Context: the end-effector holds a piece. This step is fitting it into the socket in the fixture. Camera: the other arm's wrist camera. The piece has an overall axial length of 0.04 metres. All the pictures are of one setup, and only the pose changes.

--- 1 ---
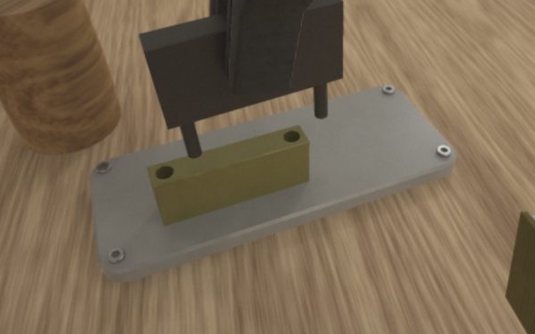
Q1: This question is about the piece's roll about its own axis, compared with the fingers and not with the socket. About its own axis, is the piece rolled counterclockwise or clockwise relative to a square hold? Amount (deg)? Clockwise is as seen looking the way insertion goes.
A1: counterclockwise, 1°

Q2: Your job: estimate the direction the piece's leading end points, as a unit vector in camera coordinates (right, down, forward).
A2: [0.07, 0.74, 0.67]

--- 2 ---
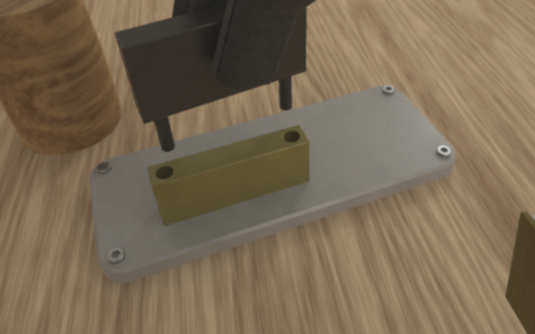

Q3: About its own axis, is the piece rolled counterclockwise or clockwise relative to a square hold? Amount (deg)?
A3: clockwise, 14°

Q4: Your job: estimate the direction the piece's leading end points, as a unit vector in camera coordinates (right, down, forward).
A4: [0.03, 0.74, 0.67]
